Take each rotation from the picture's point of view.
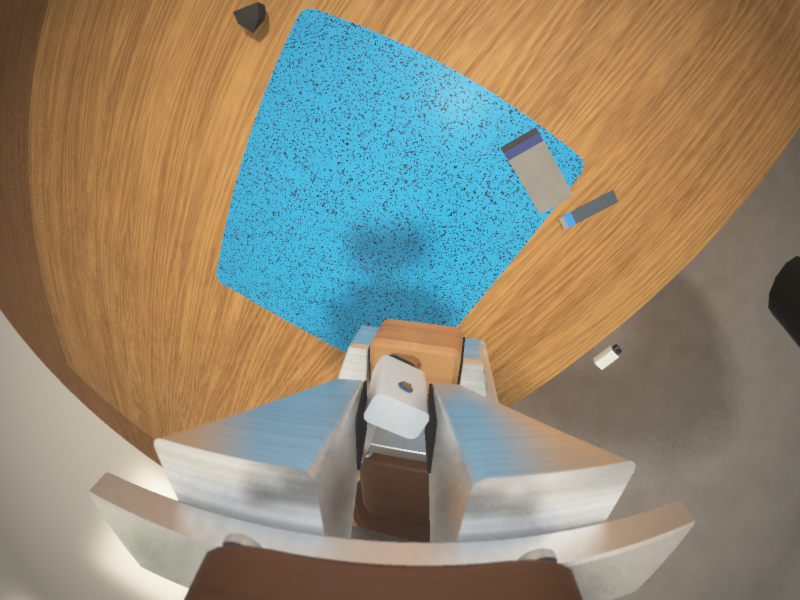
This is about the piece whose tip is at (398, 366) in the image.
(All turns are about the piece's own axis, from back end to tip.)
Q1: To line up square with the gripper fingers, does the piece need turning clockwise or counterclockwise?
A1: counterclockwise
